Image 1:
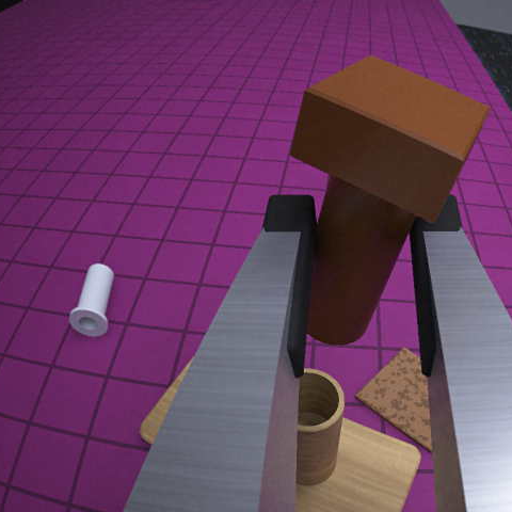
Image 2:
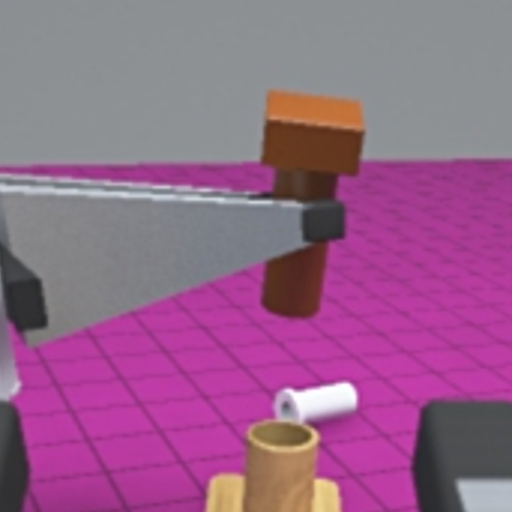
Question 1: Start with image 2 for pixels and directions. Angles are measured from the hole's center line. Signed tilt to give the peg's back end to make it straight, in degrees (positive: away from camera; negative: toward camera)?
+8.1°
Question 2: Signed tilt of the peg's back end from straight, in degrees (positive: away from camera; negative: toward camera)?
-8.1°
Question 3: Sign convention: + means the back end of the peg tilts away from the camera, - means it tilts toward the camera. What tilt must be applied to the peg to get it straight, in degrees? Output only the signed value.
+8.1
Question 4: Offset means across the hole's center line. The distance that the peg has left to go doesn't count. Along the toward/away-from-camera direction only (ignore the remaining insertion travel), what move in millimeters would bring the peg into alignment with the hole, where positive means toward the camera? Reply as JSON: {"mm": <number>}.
{"mm": -5.6}
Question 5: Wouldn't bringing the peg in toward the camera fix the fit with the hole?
No
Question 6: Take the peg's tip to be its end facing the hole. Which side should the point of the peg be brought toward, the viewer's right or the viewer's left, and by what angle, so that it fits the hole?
The viewer's right, 3.3°
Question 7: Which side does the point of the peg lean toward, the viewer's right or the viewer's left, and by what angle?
The viewer's left, 3.3°
